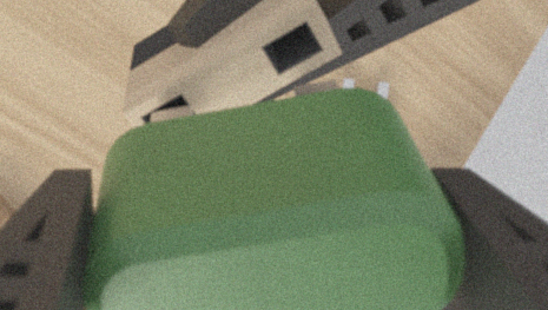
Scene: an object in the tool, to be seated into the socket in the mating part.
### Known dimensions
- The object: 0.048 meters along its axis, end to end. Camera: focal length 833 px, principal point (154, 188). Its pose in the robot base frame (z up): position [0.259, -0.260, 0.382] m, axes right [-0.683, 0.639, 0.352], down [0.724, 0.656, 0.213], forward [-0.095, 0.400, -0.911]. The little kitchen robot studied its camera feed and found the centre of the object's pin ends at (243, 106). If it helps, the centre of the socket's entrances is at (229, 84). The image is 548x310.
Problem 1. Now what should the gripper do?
Roll the object 21° counterclockwise, as seen from its back end. Move the object 2 mm left and 3 mm toward the camera. Then push it straight in.
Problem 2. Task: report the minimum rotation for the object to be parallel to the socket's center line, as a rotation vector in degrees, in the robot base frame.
[0, 0, 0]
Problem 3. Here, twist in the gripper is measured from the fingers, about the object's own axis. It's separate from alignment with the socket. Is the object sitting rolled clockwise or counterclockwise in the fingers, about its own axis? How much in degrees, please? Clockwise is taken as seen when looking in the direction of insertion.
11° counterclockwise
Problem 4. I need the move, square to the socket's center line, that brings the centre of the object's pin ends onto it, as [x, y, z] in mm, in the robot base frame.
[0.0, -3.3, -0.2]
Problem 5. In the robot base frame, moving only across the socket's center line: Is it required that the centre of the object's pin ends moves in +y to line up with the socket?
No
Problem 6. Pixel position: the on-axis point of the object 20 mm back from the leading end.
(252, 167)
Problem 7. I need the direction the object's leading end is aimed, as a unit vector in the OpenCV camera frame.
[0.03, -0.49, 0.87]
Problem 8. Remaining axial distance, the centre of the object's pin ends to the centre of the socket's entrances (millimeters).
3 mm
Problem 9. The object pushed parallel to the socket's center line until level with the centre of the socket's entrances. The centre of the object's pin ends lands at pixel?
(242, 99)
